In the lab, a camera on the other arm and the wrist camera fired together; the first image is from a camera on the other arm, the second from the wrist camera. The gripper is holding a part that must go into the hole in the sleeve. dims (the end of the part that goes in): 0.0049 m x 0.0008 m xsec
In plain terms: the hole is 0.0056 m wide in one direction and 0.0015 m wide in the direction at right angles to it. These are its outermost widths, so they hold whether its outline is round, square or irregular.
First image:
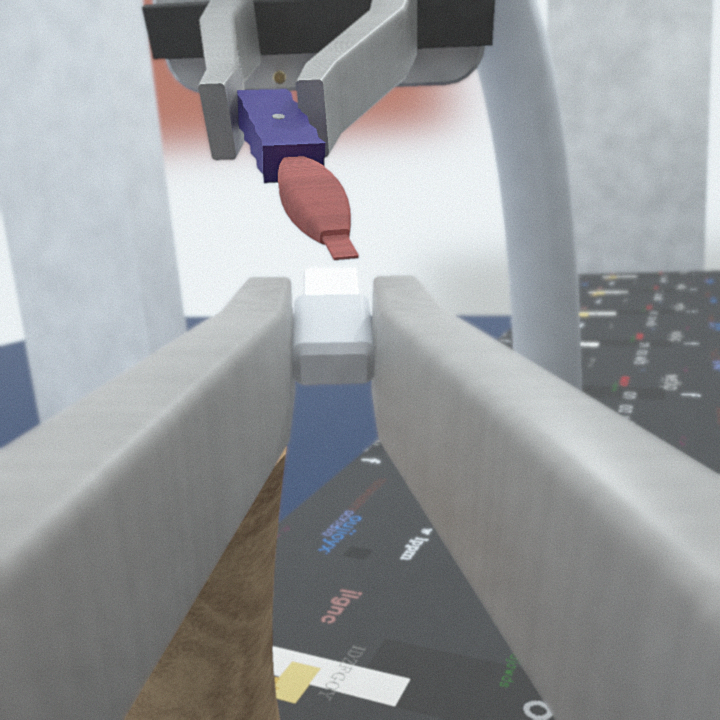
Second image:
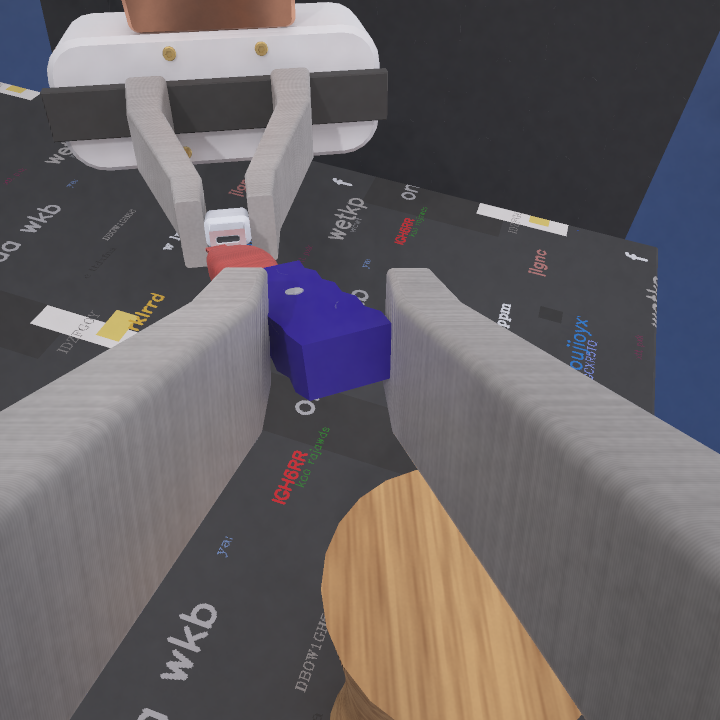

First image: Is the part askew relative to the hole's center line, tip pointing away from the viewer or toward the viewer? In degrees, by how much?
Away, 1°
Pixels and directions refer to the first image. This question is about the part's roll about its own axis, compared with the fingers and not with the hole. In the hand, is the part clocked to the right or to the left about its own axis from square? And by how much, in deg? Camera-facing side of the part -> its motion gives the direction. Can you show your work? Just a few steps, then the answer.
Across its tip, its midline runs from (333, 259) to (359, 257)
Square in the fingers, that would run from (333, 260) to (359, 255)
So it's rolled about 7° to the right
Answer: Right, 7°
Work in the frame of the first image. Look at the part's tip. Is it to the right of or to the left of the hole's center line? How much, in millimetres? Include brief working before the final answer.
Tip at (346, 258), hole at (330, 280)
Gap along the axis ≈ 7.7 mm
Pushed straight in, it lands at (348, 280)
Its miss has a component of 17.9 px to the right
Scale that way ≈ 5.88 px/mm
Offset = 17.9 / 5.88 = 3.0 mm
Answer: Right, 3.0 mm
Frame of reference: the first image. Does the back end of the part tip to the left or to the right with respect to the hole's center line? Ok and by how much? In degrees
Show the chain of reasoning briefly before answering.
Tip at (346, 258)
50 mm back along its center line: (288, 153)
If it were straight, that would be at (338, 151)
The difference has a component of 49.4 px to the left
At about 4.28 px/mm, that's 49.4 / 4.28 = 11.5 mm
Its back end leans asin(11.5 / 50) = 13° that way, so its tip points to the right
Answer: Left, 13°
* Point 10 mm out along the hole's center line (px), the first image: (329, 251)
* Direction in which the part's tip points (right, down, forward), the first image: [0.28, 0.60, -0.75]
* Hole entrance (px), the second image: (227, 239)
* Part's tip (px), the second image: (215, 247)
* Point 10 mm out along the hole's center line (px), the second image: (228, 247)
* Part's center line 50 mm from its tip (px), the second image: (276, 298)
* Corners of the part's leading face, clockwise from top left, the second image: (204, 247), (224, 243), (225, 247), (205, 251)
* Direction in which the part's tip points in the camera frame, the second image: [-0.39, -0.33, 0.86]
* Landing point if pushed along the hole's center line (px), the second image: (215, 240)
